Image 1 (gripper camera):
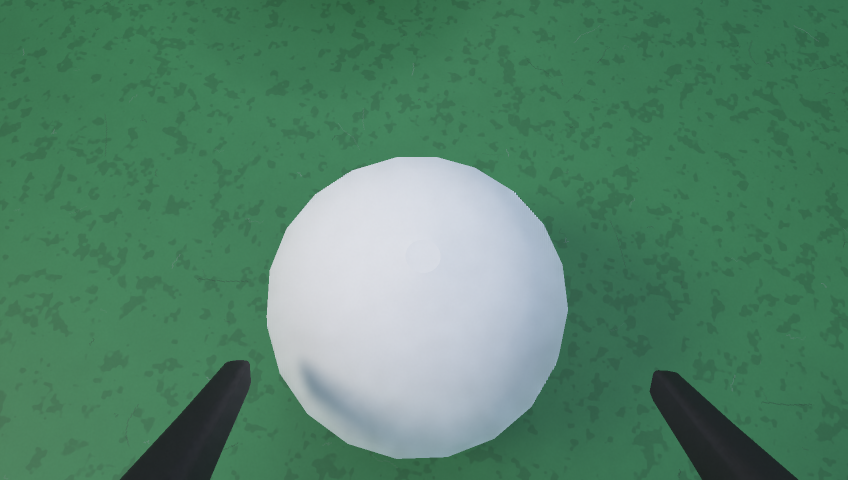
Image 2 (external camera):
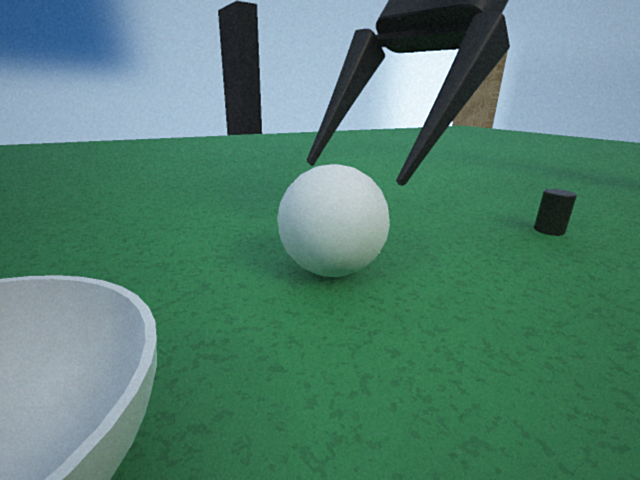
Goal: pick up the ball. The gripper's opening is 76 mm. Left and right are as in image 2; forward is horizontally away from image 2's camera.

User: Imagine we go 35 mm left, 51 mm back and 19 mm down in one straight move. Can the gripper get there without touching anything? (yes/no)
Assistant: yes
